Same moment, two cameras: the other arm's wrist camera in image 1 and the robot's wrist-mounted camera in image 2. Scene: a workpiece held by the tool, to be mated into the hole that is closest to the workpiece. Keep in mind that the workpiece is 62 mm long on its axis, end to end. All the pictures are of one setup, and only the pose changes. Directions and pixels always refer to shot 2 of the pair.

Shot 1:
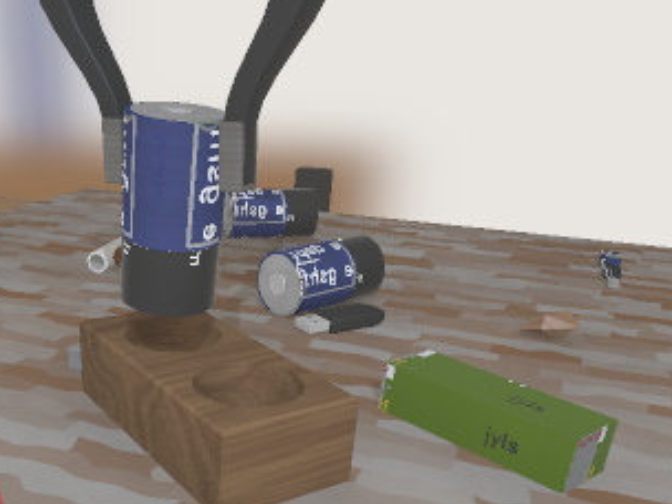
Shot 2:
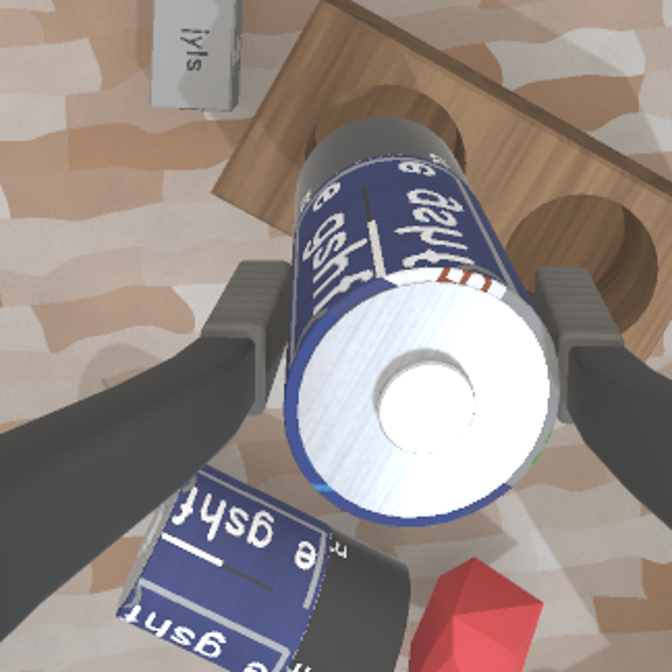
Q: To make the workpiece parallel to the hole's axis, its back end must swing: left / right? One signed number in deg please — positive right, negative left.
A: -6
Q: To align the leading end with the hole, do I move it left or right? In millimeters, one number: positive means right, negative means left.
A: 1

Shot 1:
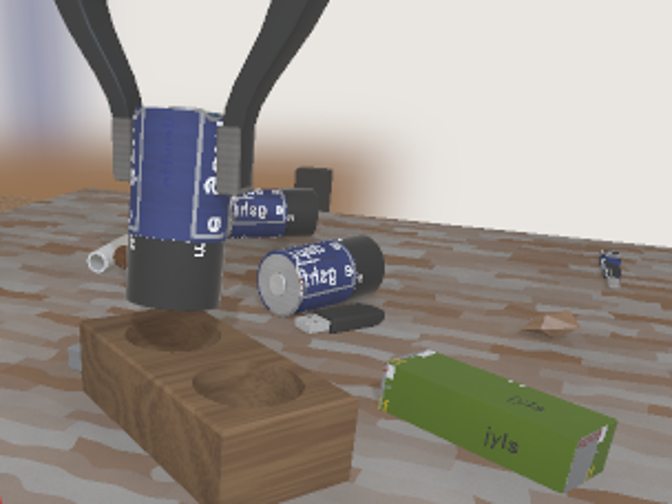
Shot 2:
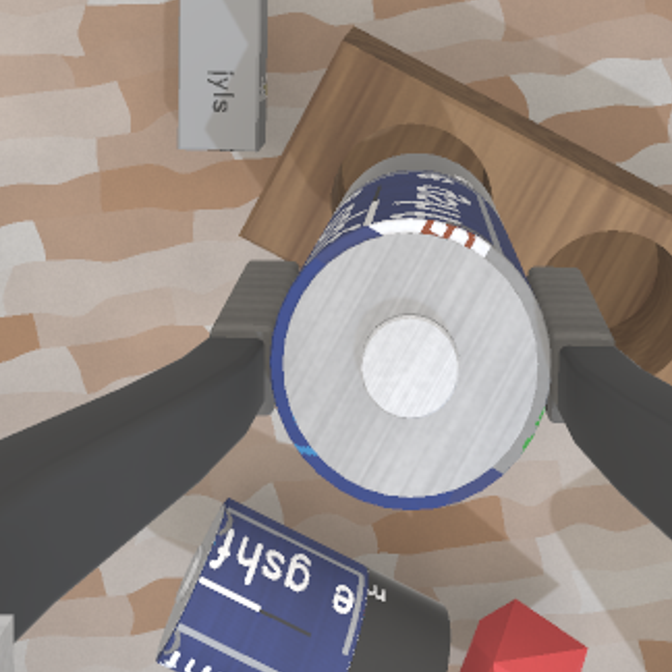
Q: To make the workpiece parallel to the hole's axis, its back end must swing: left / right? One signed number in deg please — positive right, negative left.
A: 1
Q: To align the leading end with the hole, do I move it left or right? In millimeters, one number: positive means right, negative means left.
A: -1

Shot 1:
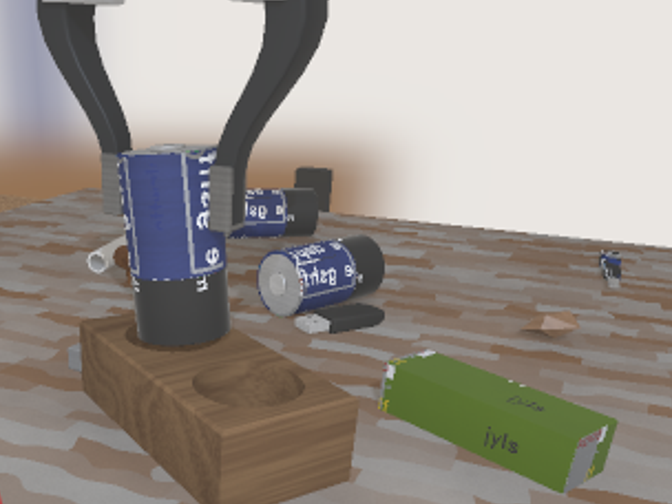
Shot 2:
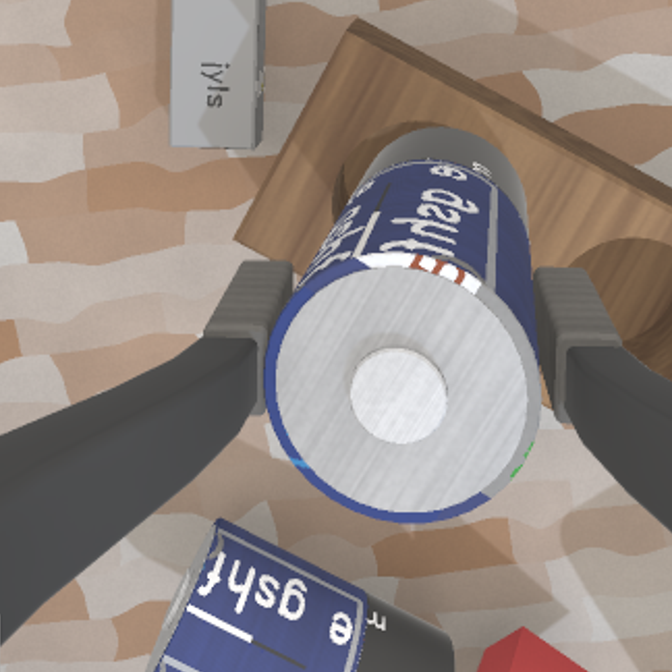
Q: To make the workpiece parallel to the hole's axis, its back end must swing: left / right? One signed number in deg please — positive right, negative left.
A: 6
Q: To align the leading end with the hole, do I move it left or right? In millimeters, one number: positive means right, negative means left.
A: -5
